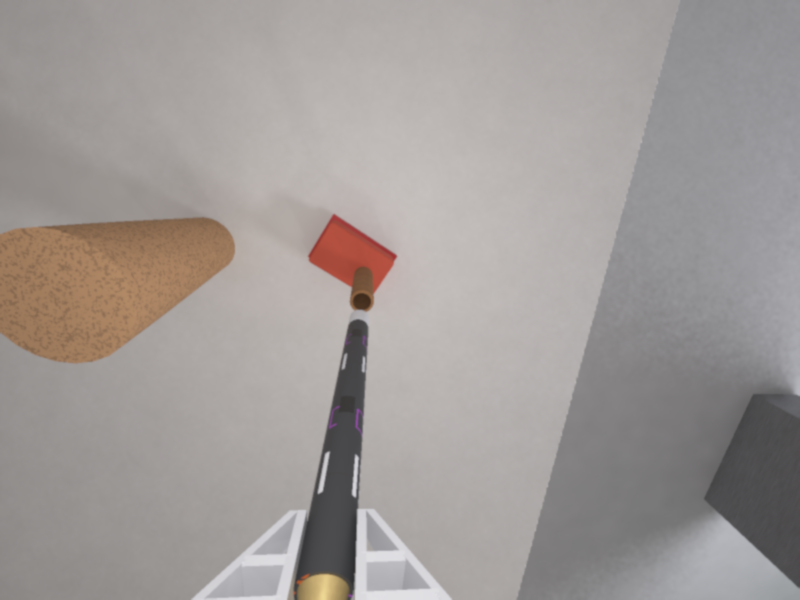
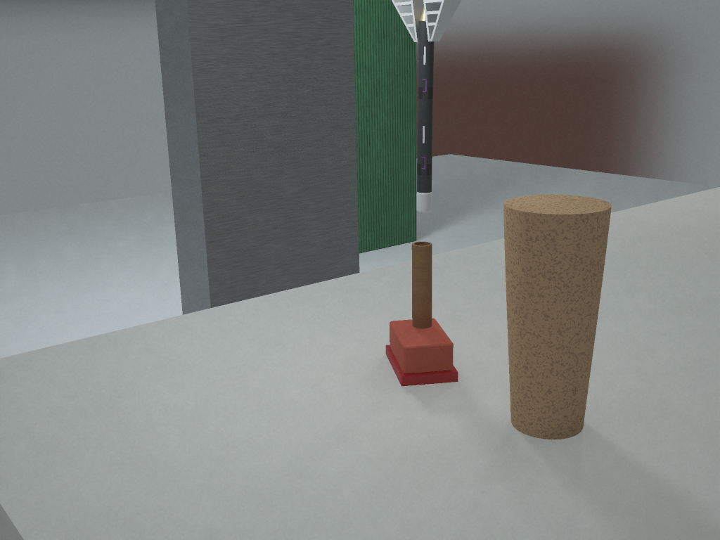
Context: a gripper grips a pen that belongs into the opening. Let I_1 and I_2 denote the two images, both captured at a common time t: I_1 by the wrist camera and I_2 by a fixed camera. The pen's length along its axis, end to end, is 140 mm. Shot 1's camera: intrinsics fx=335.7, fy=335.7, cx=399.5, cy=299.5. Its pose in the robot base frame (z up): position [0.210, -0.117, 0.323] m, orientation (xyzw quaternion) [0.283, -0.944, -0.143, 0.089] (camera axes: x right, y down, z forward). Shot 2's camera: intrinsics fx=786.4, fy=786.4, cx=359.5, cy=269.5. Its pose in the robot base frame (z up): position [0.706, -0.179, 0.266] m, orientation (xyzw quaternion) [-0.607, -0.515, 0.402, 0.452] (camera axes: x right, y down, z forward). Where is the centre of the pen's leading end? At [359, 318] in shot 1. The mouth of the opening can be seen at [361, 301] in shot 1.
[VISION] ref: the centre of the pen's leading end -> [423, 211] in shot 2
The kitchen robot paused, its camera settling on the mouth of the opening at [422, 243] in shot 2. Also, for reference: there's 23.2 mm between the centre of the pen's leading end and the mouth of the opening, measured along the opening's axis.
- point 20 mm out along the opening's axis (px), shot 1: [361, 313]
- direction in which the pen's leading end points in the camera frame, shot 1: [-0.07, -0.32, 0.95]
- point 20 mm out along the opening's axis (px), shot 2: [421, 215]
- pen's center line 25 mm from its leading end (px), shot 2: [424, 175]
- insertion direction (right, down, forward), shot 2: [0.02, 0.96, 0.27]
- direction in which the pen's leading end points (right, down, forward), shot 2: [0.01, 0.96, 0.29]
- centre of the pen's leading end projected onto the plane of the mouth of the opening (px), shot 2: [424, 243]
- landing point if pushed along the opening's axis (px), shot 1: [360, 303]
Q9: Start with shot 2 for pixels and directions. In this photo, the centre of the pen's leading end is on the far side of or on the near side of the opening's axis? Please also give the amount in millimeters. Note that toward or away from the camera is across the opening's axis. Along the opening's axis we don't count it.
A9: 0.3 mm to the far side
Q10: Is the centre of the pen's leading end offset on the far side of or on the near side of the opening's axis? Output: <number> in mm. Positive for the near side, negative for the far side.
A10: -0.3
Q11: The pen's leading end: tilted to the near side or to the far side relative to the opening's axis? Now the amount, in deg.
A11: 1 deg to the far side
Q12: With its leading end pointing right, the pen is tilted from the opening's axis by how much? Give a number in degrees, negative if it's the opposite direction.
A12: -1
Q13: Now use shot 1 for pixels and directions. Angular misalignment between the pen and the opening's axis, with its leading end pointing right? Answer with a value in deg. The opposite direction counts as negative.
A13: 1
